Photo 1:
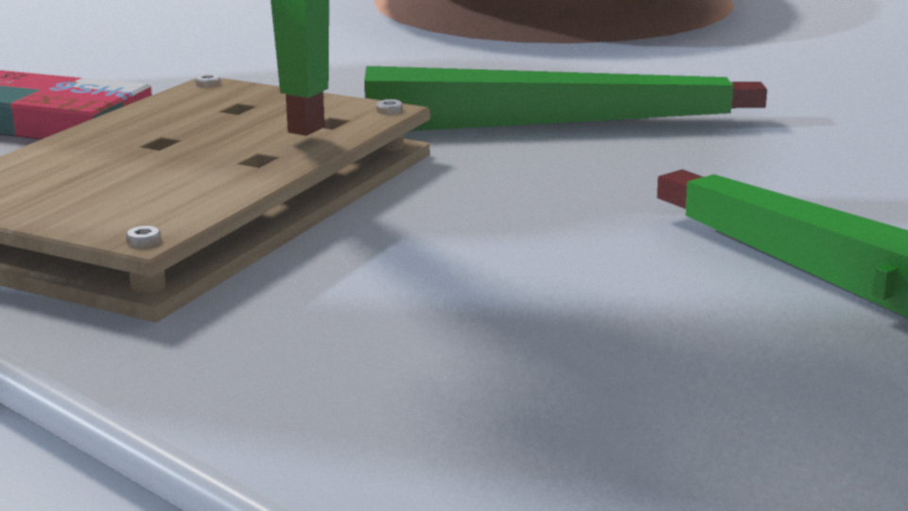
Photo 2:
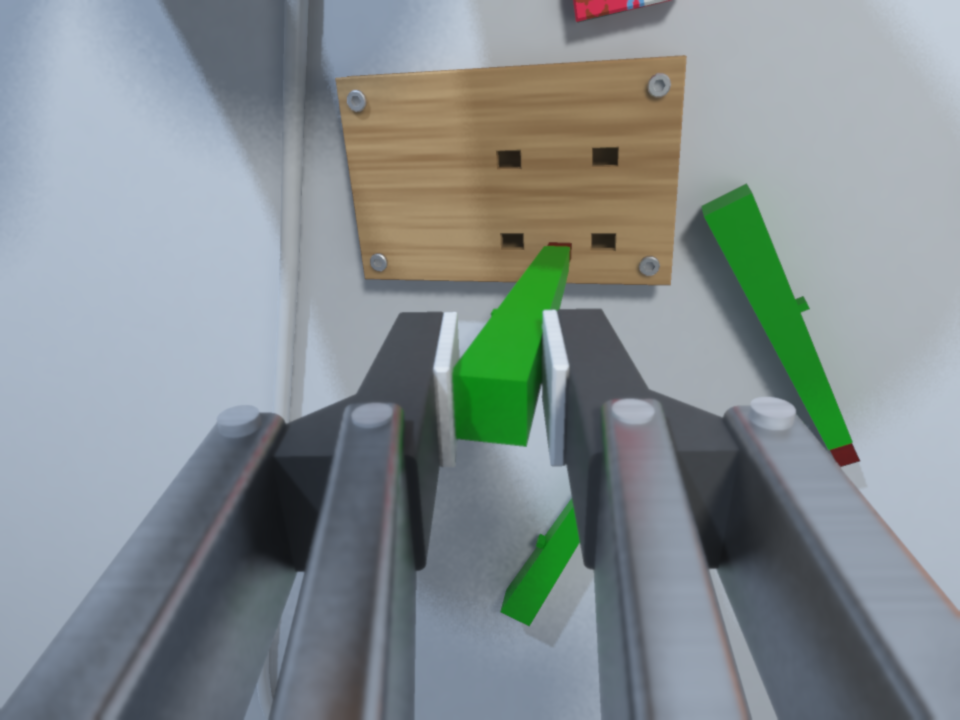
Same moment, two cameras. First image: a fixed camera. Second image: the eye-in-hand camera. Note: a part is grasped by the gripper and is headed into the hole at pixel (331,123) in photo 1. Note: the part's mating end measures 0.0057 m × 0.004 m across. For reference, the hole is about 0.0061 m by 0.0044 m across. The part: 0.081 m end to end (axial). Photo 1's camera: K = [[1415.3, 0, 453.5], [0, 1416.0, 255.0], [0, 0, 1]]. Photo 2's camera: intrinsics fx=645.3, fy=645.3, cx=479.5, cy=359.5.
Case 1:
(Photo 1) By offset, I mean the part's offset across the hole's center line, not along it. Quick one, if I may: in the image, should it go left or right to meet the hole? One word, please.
right

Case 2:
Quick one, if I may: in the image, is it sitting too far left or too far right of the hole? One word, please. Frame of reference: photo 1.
left

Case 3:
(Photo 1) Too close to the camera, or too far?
Too close.
